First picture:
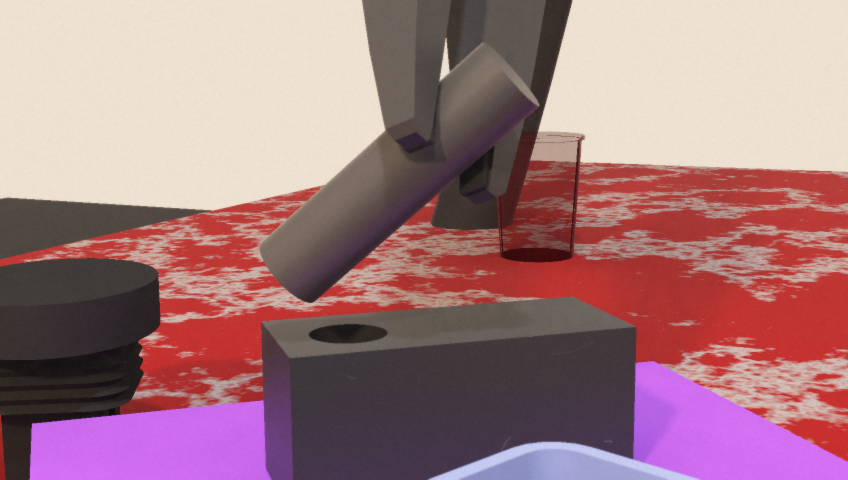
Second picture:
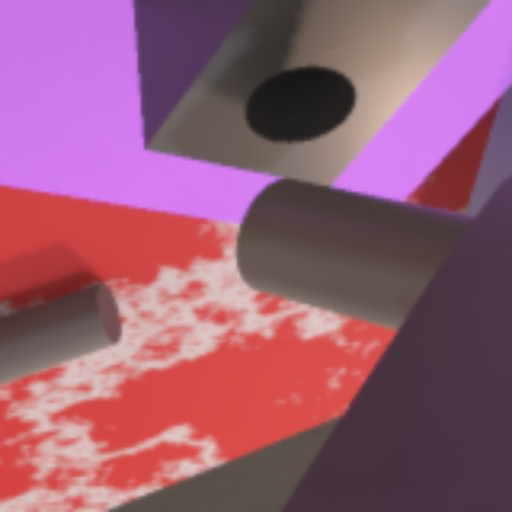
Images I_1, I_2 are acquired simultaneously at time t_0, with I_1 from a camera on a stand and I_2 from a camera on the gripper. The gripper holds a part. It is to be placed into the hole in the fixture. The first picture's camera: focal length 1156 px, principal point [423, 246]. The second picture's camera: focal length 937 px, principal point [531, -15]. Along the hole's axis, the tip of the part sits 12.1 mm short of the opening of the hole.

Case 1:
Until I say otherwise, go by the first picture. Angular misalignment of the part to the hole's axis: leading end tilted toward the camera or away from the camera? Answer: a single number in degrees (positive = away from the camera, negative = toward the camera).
+18
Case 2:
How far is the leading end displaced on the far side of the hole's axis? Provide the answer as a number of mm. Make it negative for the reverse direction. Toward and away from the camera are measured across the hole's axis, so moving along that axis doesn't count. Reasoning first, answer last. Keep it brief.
The first picture: leading end at [288, 271], hole at [348, 333]
The second picture: leading end at [277, 234], hole at [301, 105]
Let g be the gap along the axis, d the offset away from the first picture's camera, and s the offset to the right in the first picture
s ≈ -10.2 mm
In the first picture it looks 11.0 mm out along the axis: 0.97 g + 0.25 d + 0.01 s = 11.0
In the second picture it looks 14.6 mm out along the axis: 0.74 g - 0.53 d - 0.4 s = 14.6
Solving: g = 12.2 mm, d = -2.8 mm
Answer: -2.8
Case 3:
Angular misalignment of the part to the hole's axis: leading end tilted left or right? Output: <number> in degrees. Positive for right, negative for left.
-46
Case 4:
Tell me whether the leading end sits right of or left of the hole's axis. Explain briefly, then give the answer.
Leading end at [288, 271], hole at [348, 333]
Gap along the axis ≈ 12.1 mm
Pushed straight in, it lands at [290, 339]
Its miss has a component of 57.7 px left
Scale that way ≈ 5.68 px/mm
Offset = 57.7 / 5.68 = 10.2 mm
Answer: Left
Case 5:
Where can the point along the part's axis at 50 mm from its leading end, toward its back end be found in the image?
[505, 79]
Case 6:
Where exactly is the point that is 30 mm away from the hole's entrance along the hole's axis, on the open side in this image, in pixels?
[344, 165]
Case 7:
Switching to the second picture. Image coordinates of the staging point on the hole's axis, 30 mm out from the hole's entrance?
[350, 311]
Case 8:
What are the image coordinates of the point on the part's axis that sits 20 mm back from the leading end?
[411, 267]
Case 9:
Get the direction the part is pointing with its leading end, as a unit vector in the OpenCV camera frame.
[-0.89, -0.07, 0.45]
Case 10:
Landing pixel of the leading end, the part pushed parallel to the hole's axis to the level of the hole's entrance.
[263, 159]
